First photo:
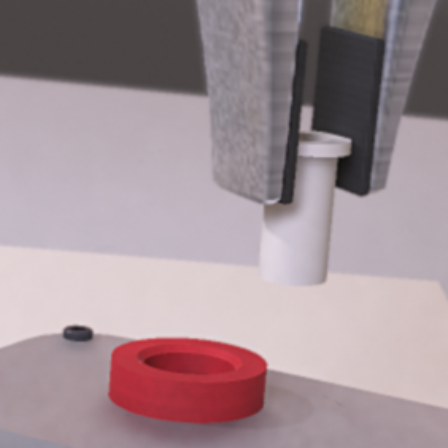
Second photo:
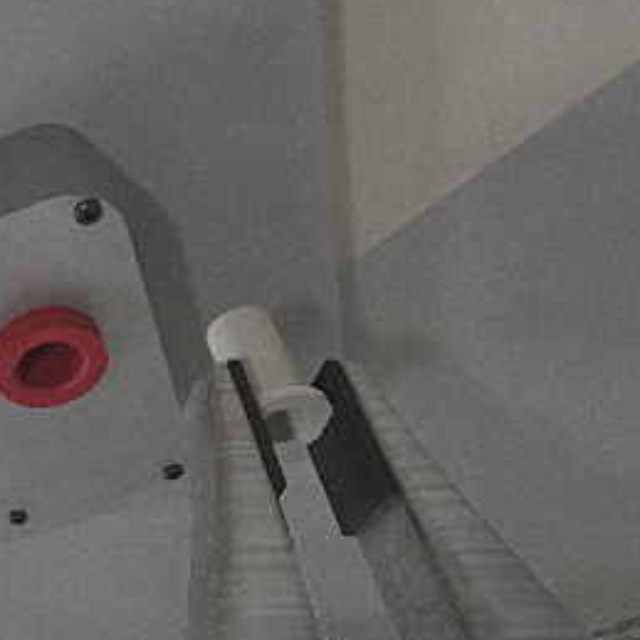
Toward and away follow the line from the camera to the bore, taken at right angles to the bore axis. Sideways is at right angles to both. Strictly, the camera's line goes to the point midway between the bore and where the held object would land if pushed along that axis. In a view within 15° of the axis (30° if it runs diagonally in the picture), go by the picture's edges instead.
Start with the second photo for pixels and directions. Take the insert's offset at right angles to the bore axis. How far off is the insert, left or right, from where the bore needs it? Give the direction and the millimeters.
34.7 mm right
